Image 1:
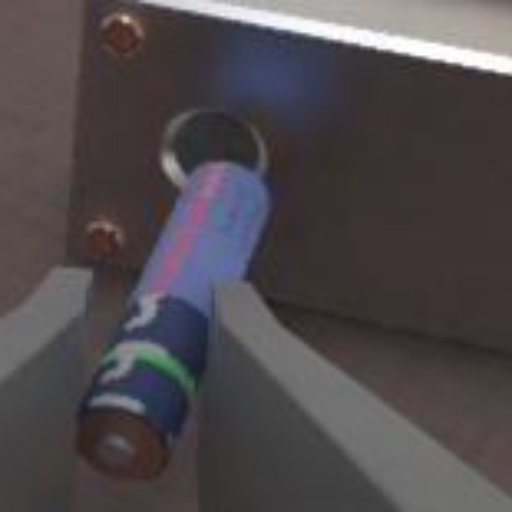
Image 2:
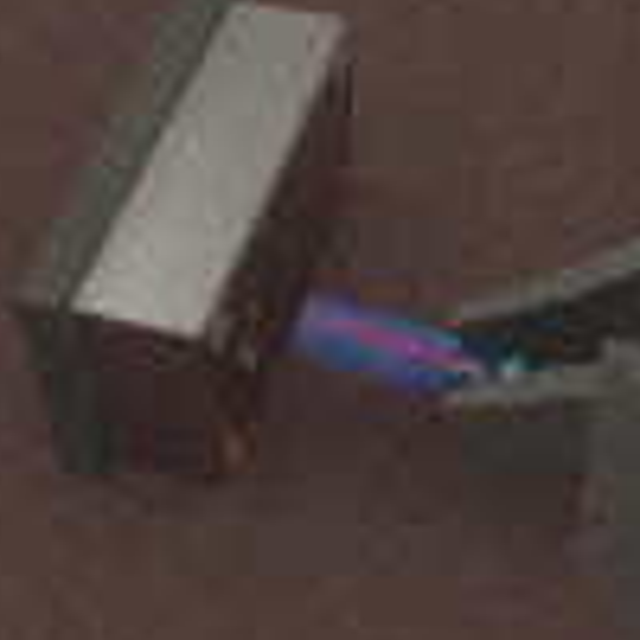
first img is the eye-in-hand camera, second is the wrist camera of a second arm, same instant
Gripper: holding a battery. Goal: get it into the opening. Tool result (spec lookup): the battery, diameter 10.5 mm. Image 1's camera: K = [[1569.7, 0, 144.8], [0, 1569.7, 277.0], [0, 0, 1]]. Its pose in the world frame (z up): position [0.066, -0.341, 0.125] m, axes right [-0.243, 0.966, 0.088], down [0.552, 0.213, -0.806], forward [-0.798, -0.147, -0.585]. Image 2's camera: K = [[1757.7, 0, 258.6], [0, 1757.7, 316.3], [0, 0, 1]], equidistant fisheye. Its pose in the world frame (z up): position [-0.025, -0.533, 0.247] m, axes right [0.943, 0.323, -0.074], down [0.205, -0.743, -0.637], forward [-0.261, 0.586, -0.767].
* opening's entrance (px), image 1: (213, 155)
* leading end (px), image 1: (227, 195)
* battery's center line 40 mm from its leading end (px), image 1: (130, 419)
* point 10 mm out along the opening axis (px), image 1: (195, 196)
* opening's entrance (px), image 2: (253, 330)
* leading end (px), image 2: (303, 326)
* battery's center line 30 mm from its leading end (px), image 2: (477, 379)
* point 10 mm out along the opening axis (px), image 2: (311, 343)
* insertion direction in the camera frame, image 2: [-0.94, -0.20, 0.26]
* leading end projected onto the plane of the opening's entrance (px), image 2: (261, 316)
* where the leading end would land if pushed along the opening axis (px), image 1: (239, 165)
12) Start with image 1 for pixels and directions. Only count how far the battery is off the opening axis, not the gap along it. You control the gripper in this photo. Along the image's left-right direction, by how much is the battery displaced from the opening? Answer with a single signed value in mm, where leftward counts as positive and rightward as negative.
-4 mm
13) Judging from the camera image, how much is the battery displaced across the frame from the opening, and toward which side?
4 mm toward the right
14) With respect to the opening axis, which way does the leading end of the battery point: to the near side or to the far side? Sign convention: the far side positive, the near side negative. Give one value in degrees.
-5.2
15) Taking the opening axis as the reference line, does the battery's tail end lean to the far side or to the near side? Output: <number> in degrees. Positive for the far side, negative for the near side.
5.2
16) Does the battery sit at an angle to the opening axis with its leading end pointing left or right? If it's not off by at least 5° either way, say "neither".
neither
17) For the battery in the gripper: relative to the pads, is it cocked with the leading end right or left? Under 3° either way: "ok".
right
